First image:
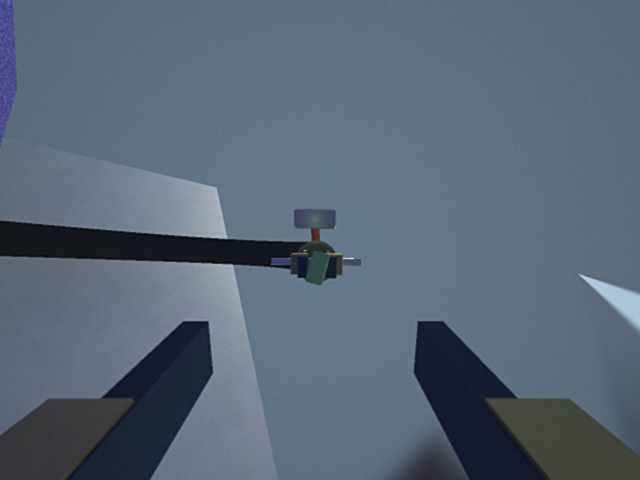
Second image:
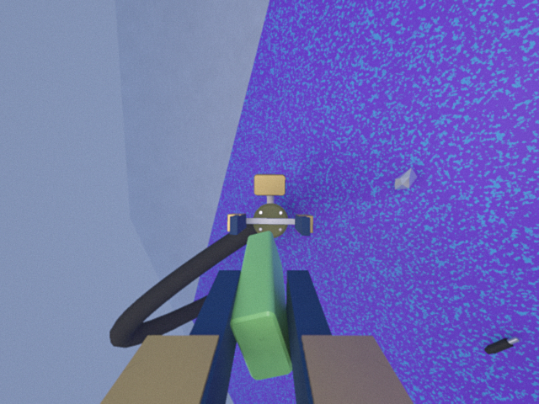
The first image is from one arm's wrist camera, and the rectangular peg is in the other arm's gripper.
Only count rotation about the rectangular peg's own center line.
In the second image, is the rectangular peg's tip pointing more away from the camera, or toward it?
Away
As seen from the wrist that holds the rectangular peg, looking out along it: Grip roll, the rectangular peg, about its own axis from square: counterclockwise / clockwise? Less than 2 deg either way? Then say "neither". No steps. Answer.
Counterclockwise
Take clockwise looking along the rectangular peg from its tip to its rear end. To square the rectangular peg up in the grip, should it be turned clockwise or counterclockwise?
Counterclockwise
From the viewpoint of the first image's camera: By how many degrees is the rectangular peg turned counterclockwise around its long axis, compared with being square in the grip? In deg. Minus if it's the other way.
-16
